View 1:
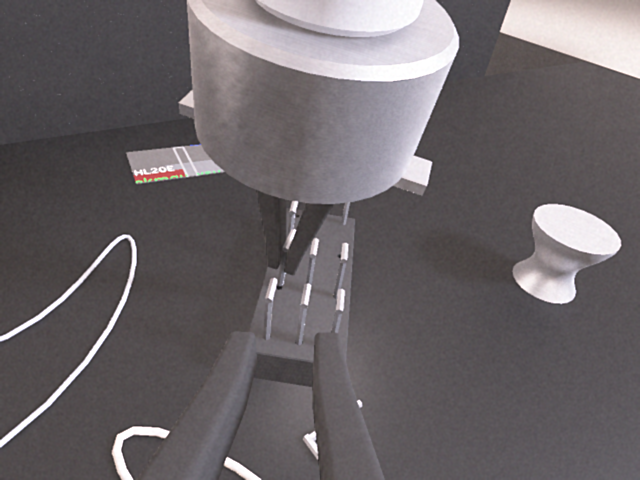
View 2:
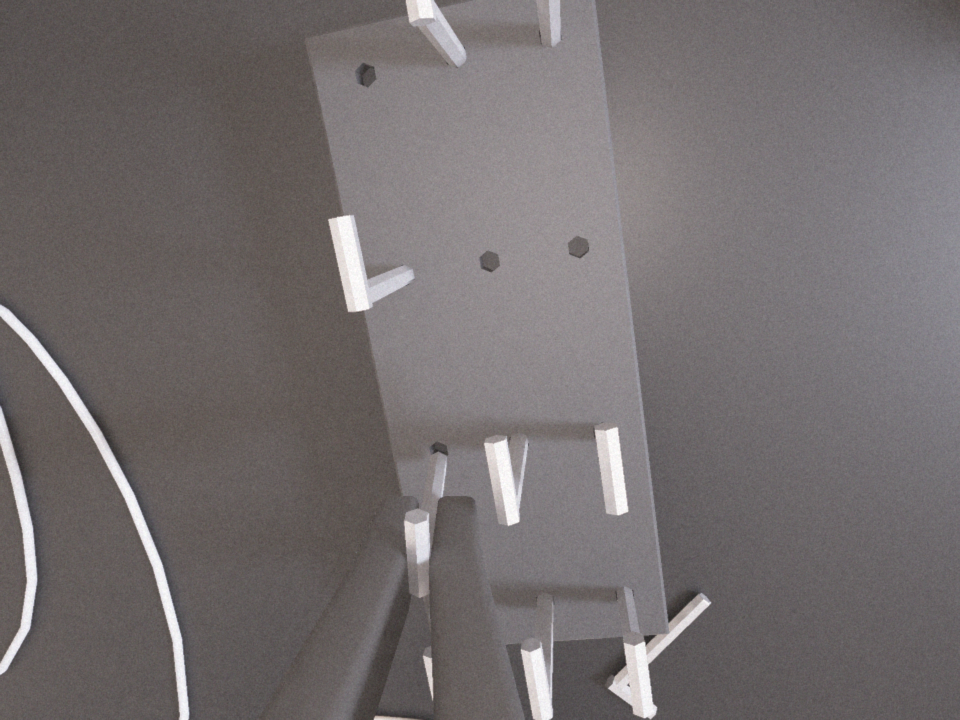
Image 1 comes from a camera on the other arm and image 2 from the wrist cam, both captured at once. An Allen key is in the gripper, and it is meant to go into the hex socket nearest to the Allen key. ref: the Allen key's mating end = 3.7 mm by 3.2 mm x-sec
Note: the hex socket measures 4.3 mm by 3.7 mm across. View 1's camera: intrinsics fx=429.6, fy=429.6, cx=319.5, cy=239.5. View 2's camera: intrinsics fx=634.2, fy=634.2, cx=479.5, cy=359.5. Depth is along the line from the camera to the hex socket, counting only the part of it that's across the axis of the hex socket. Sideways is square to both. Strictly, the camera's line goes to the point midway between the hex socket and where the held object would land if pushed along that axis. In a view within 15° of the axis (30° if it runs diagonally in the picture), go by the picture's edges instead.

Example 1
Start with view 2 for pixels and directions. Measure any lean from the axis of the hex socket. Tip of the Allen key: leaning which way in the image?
Left

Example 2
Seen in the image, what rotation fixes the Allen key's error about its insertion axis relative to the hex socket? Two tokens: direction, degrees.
anticlockwise 10

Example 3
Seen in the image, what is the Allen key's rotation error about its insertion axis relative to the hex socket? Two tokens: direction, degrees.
clockwise 10

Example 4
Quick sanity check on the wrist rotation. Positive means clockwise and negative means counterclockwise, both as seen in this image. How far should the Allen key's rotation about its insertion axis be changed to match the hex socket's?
-10°

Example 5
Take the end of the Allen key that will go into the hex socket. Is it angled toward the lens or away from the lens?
Toward the lens

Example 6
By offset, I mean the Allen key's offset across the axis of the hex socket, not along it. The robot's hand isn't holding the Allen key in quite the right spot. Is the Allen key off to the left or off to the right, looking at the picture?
It's off to the right.

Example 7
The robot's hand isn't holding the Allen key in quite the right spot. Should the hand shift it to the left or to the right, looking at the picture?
It should shift it to the left.

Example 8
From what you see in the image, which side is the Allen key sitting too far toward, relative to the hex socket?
The right
